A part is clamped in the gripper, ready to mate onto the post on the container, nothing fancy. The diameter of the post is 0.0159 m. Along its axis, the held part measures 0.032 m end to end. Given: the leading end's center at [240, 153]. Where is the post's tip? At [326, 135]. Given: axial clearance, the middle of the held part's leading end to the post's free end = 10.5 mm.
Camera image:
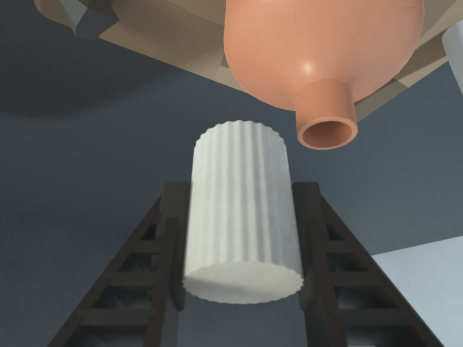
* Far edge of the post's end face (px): [324, 150]
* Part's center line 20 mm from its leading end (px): [241, 227]
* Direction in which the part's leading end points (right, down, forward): [0.00, -0.79, 0.61]
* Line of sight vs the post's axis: 57°
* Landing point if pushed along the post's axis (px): [241, 118]

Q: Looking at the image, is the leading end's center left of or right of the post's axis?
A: Left

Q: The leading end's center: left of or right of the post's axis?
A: Left

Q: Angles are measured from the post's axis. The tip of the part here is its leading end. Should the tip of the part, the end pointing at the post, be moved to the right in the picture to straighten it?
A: Yes

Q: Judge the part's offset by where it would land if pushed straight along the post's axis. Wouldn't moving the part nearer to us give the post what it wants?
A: No

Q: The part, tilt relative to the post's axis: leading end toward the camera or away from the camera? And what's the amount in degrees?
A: 10° away

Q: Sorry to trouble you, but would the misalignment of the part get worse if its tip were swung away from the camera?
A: Yes
